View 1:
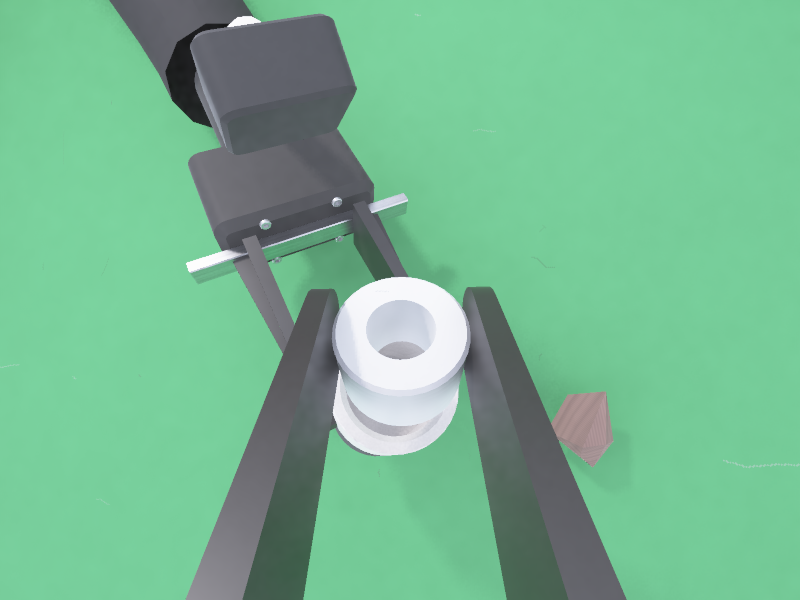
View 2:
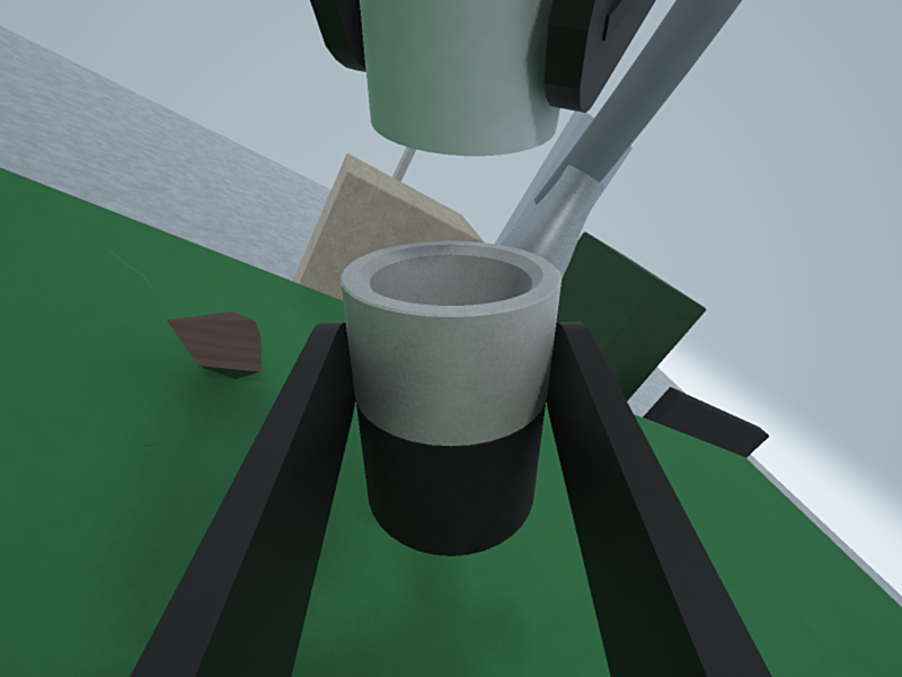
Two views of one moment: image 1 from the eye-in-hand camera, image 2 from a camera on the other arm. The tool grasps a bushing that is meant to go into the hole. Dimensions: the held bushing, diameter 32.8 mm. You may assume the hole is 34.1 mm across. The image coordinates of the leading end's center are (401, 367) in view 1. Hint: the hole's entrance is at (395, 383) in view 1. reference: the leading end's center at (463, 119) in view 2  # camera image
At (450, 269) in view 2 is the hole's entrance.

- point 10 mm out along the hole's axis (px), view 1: (399, 378)
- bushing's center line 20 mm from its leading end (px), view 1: (401, 328)
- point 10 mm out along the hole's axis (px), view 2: (450, 221)
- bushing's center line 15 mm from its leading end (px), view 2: (468, 15)
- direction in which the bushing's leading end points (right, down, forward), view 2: [-0.03, 0.72, 0.70]
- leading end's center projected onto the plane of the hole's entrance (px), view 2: (461, 270)
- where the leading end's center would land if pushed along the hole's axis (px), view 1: (388, 385)

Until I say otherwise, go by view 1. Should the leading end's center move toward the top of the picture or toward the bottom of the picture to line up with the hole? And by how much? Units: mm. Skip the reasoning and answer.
0 mm

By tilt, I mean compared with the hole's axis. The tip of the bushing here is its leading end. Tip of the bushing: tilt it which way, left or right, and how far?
9° to the left

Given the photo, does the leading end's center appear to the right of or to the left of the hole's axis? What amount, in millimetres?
left, 2 mm

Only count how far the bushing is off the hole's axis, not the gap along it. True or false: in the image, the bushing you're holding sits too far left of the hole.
True

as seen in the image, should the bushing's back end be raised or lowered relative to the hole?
it should be lowered.

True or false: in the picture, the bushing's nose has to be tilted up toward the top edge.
True

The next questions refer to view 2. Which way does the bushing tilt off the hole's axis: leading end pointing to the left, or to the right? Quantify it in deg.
left, 2°

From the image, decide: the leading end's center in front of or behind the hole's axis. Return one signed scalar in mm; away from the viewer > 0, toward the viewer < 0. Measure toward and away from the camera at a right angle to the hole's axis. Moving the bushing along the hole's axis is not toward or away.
-1

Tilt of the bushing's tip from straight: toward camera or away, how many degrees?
Away, 16°
